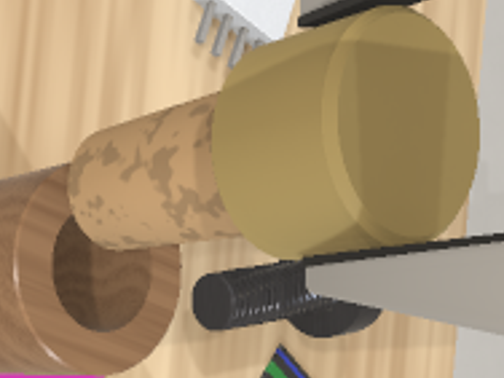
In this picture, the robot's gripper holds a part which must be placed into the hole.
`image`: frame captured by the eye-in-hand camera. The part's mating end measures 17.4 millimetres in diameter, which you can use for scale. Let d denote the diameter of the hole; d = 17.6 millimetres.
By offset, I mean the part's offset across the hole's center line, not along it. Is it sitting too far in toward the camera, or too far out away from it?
Too far out away from it

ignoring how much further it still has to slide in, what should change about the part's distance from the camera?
make it closer

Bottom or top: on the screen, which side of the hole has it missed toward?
top
